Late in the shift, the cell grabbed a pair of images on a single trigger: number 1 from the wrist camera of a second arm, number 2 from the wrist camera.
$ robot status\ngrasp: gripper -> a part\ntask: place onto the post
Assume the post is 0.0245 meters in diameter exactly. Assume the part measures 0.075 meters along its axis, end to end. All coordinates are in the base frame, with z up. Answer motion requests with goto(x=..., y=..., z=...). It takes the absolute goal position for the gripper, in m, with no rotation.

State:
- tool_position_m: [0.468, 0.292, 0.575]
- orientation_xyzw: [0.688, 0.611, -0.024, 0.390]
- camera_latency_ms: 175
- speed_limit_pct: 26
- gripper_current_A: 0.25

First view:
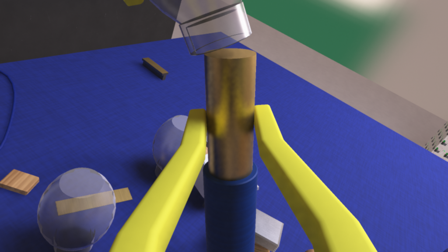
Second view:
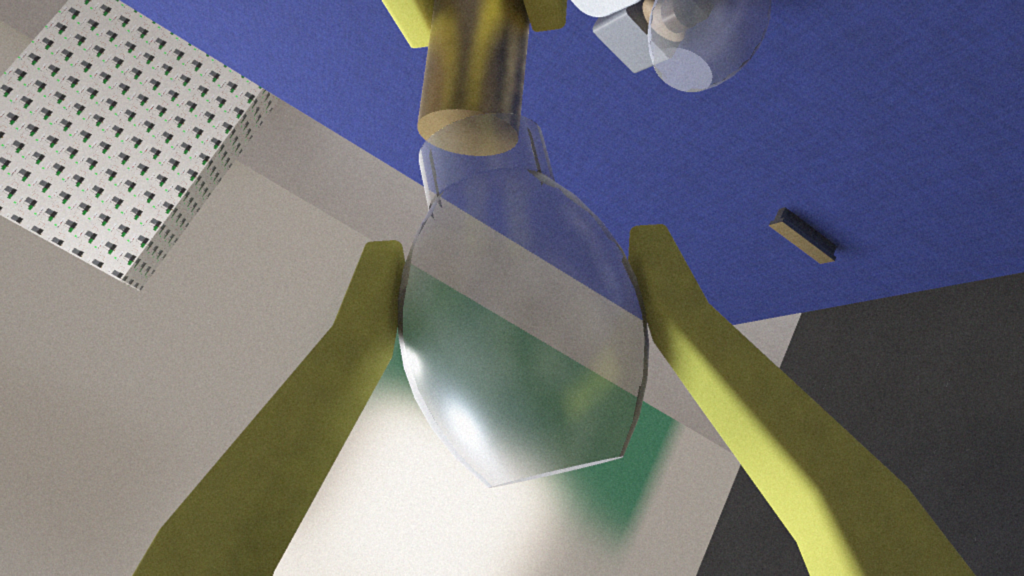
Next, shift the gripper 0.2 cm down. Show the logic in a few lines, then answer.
Now at [0.468, 0.292, 0.575]
Move by [0.000, 0.000, -0.002]
x: 0.468 + 0.000 = 0.468
y: 0.292 + 0.000 = 0.292
z: 0.575 - 0.002 = 0.573
Final answer: goto(x=0.468, y=0.292, z=0.573)
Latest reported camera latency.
175 ms
